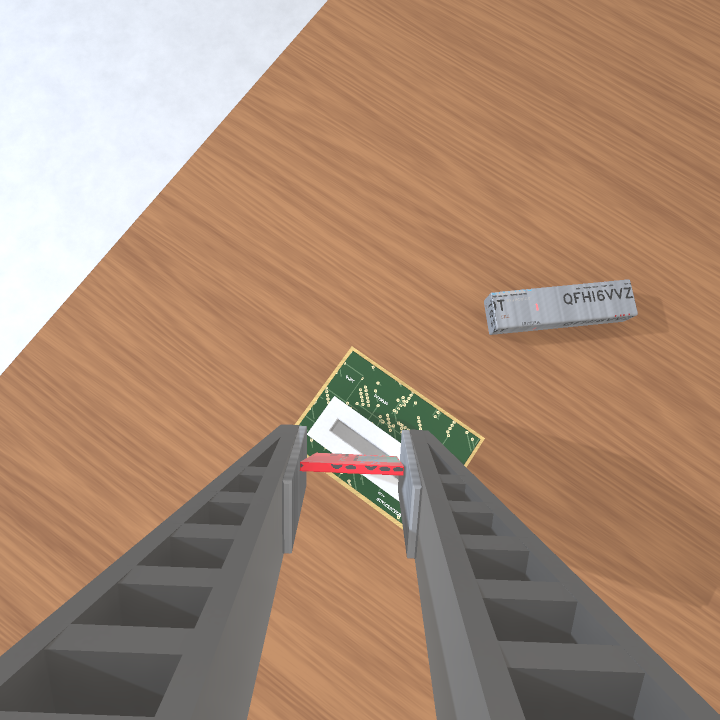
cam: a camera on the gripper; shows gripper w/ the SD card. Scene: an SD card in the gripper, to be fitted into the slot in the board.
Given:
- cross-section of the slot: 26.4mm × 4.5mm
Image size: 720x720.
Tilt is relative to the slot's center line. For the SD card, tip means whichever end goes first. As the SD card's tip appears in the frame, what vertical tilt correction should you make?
Tip tilted down
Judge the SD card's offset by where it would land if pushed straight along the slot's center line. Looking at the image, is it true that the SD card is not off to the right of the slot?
Yes
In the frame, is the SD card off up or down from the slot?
down
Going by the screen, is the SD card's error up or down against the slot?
The error is down on the screen.
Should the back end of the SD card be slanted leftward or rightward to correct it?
It should be slanted rightward.
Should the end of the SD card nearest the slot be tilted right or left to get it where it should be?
left
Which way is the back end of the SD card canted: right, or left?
It's canted left.
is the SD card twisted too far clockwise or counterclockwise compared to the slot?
counterclockwise
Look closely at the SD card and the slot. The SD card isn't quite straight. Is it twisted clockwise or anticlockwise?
anticlockwise
